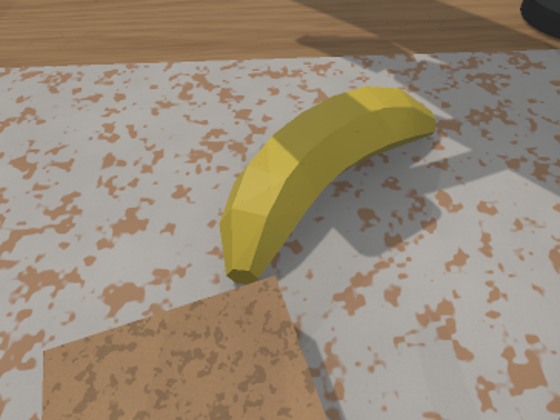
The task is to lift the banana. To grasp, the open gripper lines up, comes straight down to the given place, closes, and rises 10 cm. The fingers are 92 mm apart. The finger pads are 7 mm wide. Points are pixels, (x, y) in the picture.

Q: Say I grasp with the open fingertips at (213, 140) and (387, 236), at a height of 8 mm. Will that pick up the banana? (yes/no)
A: yes
